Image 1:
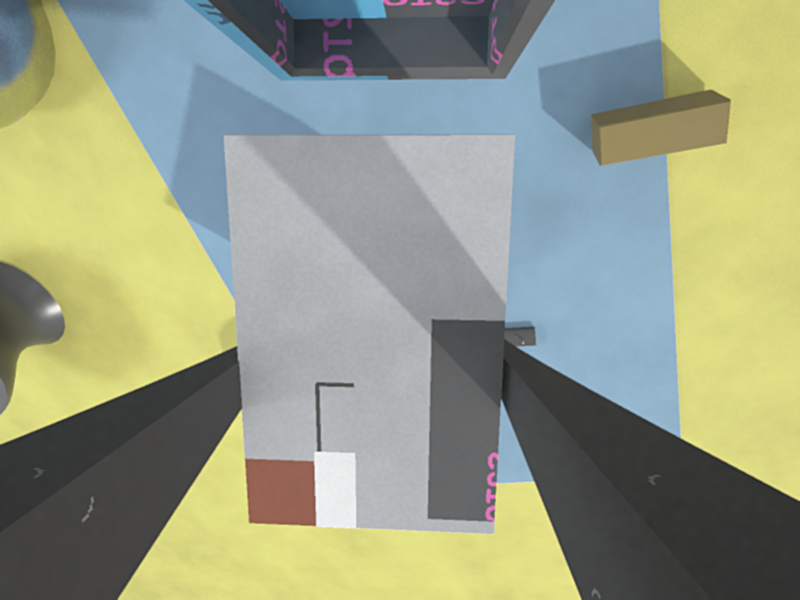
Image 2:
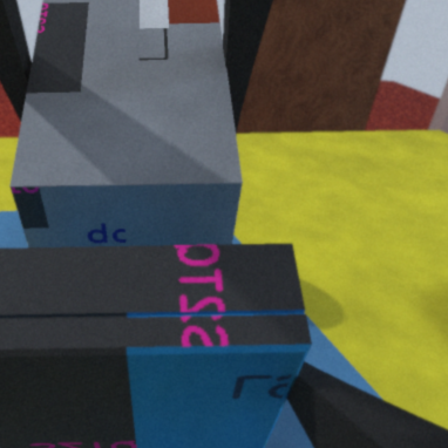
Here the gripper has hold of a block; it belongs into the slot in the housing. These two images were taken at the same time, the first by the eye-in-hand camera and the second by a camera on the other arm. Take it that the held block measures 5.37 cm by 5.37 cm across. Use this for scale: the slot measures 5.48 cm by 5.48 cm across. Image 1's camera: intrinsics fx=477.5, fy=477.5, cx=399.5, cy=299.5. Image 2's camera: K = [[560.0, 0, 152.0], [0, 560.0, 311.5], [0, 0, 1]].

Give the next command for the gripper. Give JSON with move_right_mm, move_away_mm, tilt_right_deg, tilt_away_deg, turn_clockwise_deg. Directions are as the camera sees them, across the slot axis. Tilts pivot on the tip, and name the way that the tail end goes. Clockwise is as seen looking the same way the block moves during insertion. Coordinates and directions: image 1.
{"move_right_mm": 0.0, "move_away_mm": 0.4, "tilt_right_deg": 0, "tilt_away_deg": 0, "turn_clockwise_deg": 0}
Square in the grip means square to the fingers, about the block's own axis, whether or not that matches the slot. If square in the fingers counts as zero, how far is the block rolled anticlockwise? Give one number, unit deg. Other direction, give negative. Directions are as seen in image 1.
3
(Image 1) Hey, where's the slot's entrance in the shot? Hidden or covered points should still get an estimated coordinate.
(380, 43)
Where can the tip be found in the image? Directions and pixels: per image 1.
(380, 150)
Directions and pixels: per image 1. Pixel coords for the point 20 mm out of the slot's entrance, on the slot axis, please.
(381, 134)
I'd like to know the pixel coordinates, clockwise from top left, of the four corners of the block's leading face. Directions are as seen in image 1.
(223, 134), (515, 134), (481, 159), (299, 159)
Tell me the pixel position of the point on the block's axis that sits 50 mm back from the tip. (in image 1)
(381, 351)
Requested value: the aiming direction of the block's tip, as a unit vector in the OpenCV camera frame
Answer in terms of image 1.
[0.01, -0.98, -0.20]
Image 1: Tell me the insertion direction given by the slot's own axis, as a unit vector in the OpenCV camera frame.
[0.01, -0.98, -0.20]
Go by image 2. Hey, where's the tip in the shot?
(131, 257)
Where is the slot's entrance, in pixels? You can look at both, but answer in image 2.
(130, 333)
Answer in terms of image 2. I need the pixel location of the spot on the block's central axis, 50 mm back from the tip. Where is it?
(132, 134)
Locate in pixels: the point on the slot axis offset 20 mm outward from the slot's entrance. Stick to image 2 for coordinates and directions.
(131, 269)
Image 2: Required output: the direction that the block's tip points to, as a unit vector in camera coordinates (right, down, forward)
[0.01, 0.84, -0.55]
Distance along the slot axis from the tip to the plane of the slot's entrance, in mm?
23.5 mm
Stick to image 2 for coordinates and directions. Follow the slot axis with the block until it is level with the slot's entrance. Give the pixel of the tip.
(130, 332)
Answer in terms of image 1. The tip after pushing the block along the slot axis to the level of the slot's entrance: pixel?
(380, 42)
